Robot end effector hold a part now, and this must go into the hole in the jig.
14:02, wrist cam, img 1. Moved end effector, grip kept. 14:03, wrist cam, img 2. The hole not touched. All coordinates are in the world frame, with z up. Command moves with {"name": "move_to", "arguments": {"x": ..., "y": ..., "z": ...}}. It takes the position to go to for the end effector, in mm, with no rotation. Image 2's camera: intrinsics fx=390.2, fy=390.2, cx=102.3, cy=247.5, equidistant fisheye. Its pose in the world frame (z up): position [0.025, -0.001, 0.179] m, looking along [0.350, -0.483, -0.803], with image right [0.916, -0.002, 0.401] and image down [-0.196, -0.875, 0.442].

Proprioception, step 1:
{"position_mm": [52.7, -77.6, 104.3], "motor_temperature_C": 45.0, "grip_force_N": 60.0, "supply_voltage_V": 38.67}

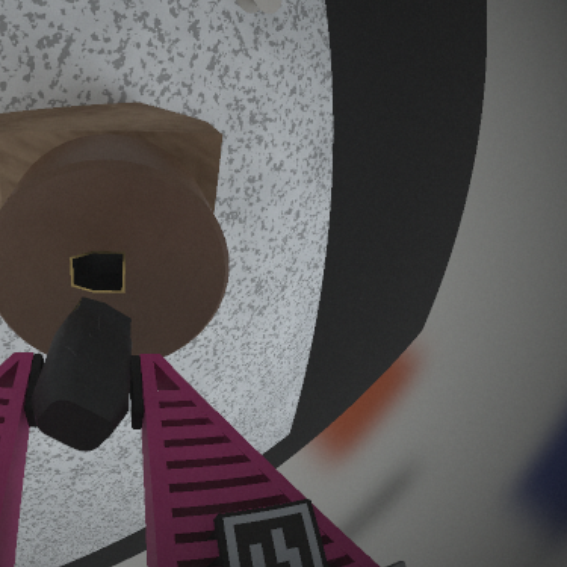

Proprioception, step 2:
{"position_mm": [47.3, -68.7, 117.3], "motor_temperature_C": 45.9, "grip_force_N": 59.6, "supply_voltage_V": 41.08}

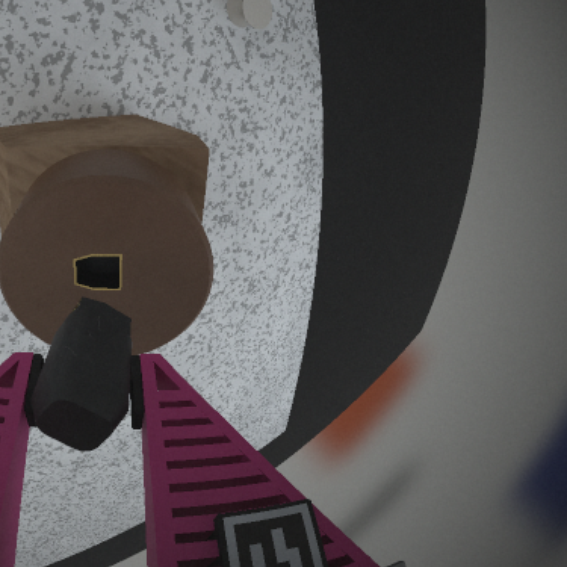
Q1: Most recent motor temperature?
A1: 45.9 C
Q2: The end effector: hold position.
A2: {"name": "move_to", "arguments": {"x": 47.3, "y": -68.7, "z": 117.3}}
